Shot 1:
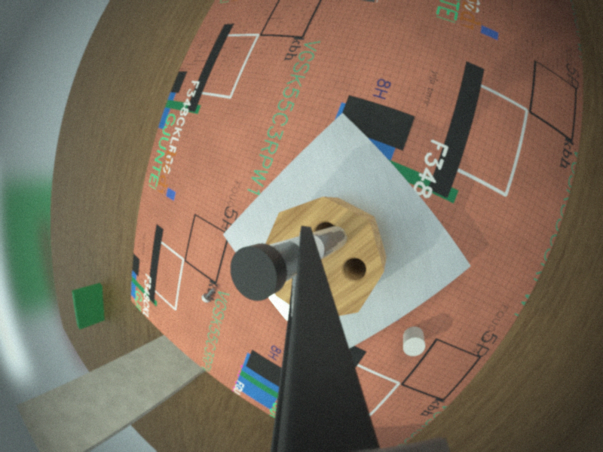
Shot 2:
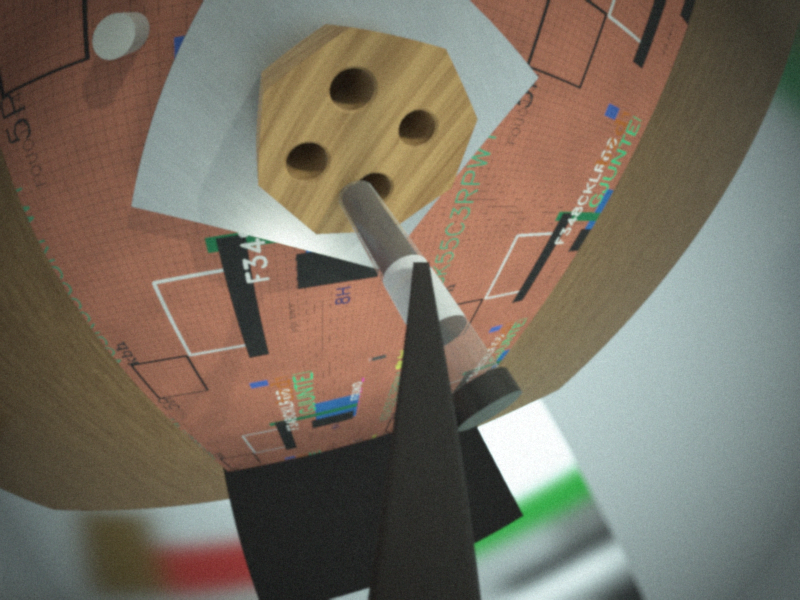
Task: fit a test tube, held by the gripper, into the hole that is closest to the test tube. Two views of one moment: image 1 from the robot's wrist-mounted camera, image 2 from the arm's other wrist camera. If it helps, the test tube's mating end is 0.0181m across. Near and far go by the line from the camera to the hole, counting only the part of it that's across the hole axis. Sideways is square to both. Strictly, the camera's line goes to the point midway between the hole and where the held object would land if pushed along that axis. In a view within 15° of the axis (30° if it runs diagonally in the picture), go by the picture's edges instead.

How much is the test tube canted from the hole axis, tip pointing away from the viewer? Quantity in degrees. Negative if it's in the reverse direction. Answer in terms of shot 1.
-2

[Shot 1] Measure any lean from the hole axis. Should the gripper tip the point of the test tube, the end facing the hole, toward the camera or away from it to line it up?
Away from it

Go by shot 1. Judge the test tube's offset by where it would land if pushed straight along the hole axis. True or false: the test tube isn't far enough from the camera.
True

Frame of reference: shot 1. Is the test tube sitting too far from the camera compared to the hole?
No

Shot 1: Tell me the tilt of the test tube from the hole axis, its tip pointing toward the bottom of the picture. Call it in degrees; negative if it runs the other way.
2

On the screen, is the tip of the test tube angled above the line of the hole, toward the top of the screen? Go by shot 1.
No

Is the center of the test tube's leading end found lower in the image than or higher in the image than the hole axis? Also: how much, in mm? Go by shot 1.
Lower, 6.7 mm

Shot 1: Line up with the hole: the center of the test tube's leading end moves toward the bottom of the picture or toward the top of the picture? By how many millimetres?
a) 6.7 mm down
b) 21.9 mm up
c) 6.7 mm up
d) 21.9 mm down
c

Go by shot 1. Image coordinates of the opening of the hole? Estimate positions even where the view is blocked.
(325, 233)

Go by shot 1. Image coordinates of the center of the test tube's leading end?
(336, 237)

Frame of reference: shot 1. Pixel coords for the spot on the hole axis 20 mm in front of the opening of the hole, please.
(318, 236)

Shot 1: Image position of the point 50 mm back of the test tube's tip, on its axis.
(314, 247)

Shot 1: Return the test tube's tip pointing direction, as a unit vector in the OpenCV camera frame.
[0.40, -0.08, 0.91]

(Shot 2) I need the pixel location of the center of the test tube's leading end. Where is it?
(355, 195)

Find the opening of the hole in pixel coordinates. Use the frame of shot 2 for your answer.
(373, 190)

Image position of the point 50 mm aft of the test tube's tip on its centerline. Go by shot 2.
(397, 260)

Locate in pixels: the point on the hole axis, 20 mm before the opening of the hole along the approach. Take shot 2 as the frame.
(387, 212)

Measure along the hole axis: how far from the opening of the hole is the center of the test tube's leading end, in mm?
1.7 mm

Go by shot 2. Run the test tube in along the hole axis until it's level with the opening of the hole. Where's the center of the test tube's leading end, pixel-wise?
(354, 193)

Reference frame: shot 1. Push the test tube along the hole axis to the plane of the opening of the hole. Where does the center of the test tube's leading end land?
(336, 237)

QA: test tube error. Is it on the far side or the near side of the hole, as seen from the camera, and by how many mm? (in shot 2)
Near side, 4.1 mm

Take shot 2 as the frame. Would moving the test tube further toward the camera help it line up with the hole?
No
